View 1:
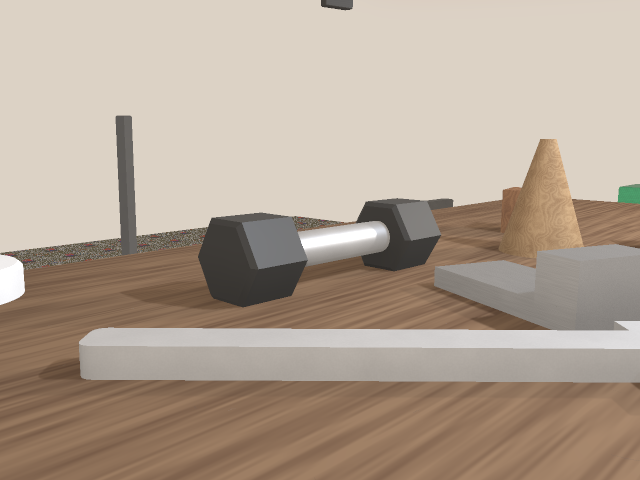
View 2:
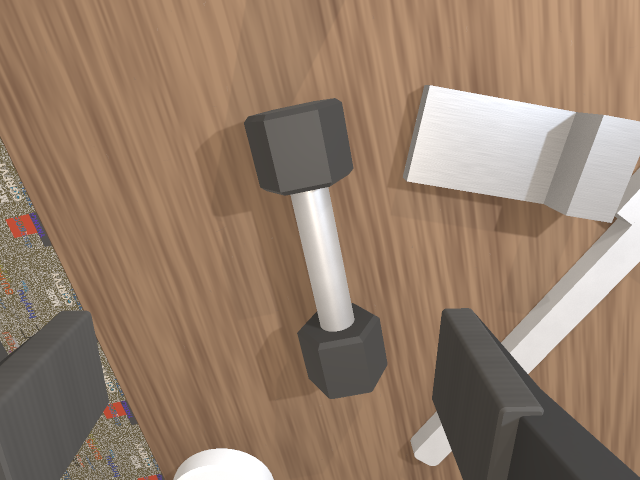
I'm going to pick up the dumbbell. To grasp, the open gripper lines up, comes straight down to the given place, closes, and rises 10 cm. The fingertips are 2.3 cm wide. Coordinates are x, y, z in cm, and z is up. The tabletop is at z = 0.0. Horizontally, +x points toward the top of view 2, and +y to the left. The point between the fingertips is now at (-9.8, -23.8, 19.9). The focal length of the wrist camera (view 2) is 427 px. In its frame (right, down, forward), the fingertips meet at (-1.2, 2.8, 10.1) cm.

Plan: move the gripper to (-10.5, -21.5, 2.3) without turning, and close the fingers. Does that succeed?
No

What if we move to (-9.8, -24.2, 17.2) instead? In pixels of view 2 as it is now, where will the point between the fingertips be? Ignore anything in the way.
(291, 302)
